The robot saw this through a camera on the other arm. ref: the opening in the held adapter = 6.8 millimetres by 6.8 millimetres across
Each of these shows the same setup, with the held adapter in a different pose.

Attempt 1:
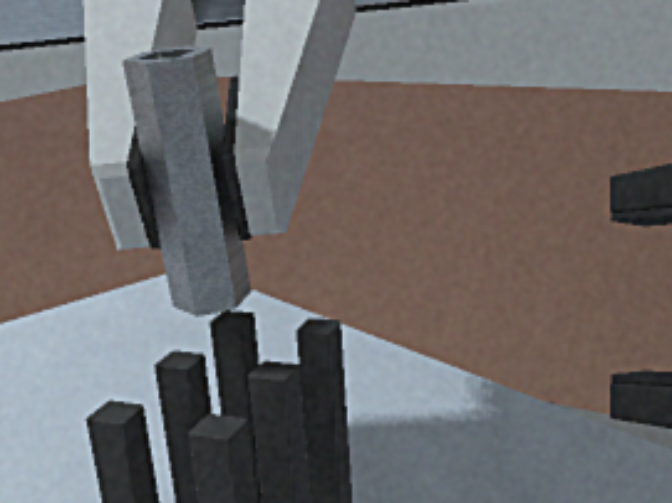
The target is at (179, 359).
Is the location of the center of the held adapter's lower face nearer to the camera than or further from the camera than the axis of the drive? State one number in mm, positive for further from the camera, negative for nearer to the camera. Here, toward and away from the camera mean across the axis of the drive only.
1.9

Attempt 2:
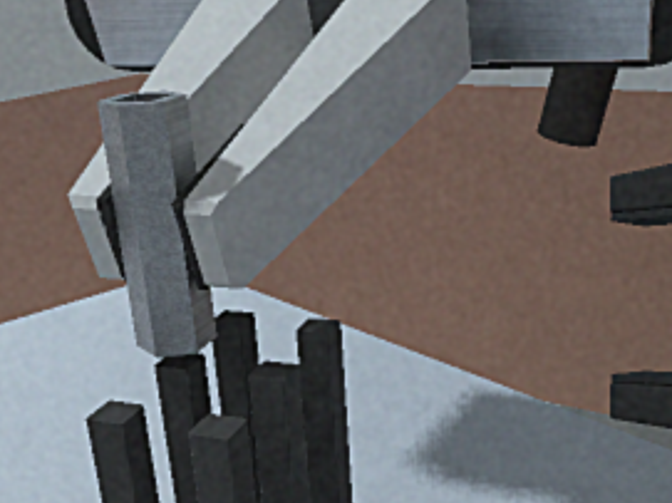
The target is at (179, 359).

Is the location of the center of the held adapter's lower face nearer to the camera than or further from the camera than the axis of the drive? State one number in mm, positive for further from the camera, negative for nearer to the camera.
0.0

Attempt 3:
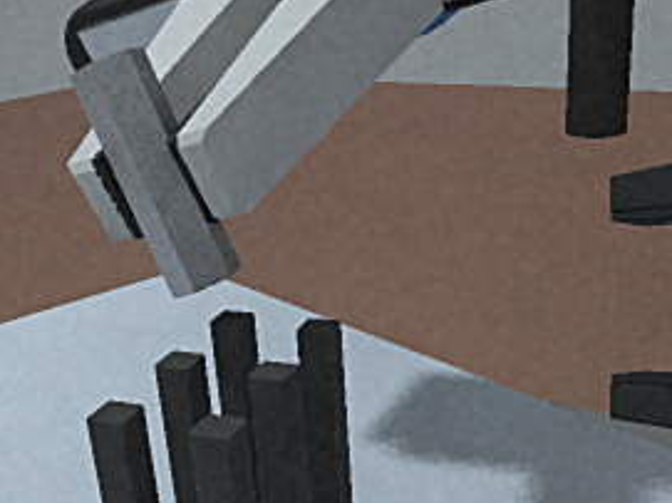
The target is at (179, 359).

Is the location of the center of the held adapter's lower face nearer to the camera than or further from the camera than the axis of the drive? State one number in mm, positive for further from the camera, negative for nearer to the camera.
9.6

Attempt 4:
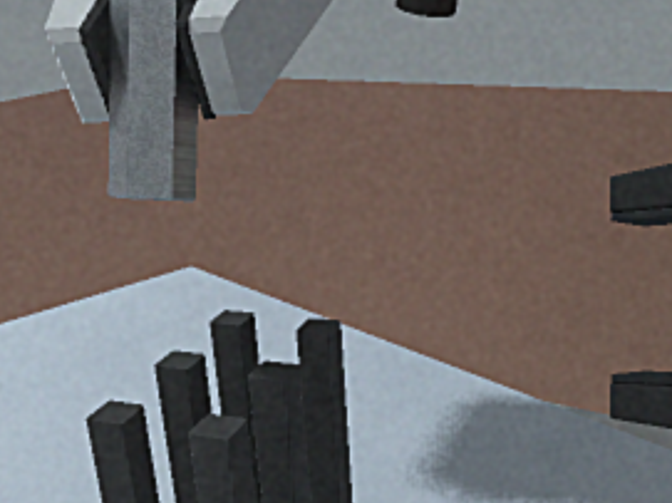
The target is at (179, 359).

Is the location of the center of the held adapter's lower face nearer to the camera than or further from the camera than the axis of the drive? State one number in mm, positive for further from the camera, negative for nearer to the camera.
-1.3
